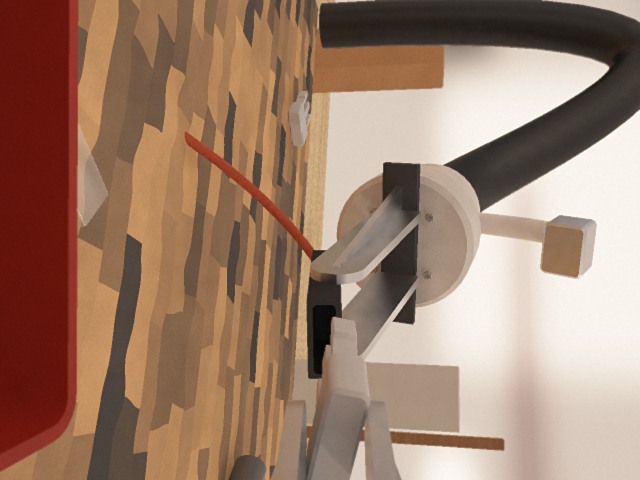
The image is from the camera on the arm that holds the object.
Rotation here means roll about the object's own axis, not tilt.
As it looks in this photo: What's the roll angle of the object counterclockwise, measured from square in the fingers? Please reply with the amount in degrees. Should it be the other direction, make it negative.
-12
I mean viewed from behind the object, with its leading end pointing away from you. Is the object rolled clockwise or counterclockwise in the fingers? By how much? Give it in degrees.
clockwise, 12 degrees
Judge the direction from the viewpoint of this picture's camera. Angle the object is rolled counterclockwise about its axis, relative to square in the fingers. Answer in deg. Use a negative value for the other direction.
-12
